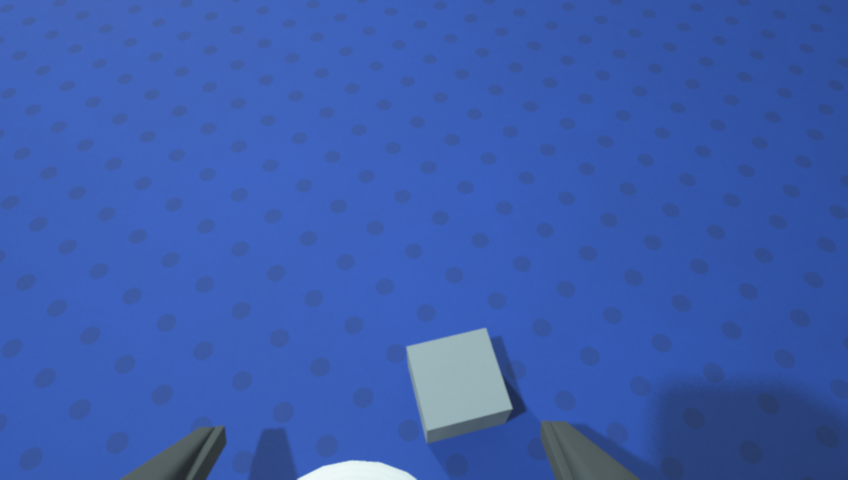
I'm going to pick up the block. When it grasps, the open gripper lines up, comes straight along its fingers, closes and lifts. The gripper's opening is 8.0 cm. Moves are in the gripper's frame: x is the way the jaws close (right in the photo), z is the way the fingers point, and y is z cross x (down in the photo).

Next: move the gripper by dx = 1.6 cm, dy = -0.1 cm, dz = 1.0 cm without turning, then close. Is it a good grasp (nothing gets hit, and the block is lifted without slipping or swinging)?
No.
